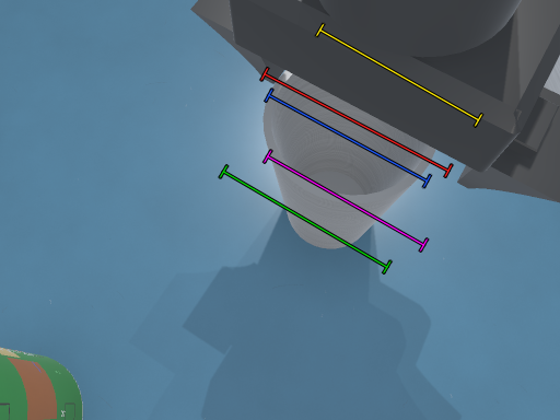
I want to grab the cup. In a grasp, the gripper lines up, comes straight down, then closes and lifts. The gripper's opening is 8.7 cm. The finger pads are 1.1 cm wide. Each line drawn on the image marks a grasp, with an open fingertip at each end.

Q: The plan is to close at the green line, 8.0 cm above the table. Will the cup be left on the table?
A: Yes.
